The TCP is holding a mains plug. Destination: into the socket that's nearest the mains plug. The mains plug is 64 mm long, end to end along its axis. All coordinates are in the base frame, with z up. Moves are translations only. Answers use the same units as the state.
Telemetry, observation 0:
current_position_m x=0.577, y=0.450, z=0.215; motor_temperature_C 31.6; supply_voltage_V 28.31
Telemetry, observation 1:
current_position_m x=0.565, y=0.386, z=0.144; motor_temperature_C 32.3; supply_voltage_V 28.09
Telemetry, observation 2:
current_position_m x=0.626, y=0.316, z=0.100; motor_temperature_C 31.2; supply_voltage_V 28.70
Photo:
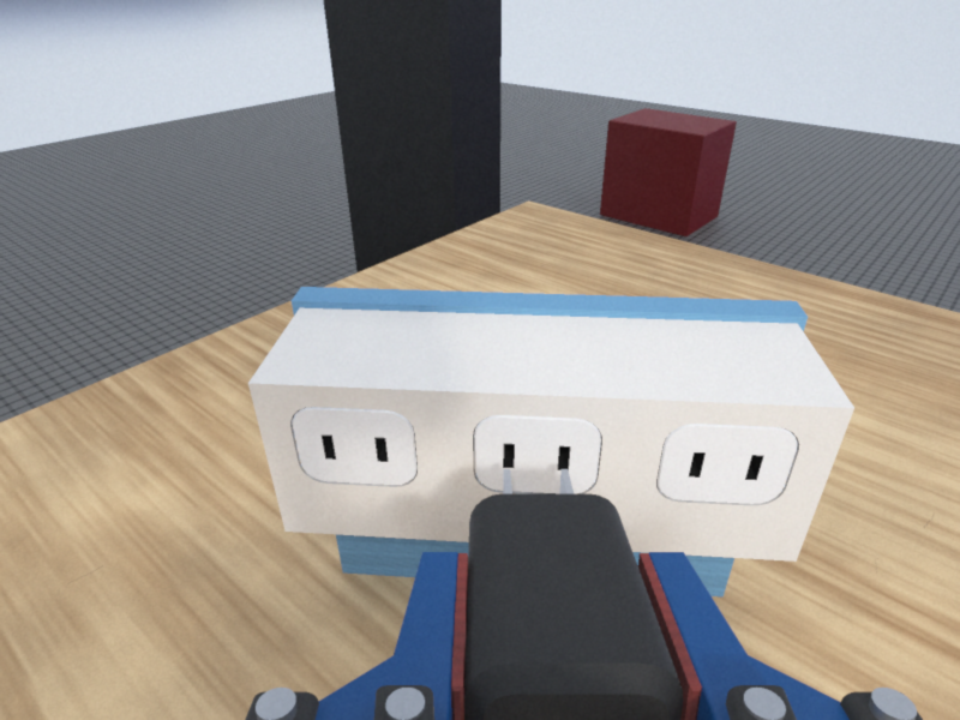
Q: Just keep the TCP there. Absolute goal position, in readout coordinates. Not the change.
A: x=0.626, y=0.316, z=0.100

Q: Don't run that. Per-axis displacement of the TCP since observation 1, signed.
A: x=0.061, y=-0.070, z=-0.044
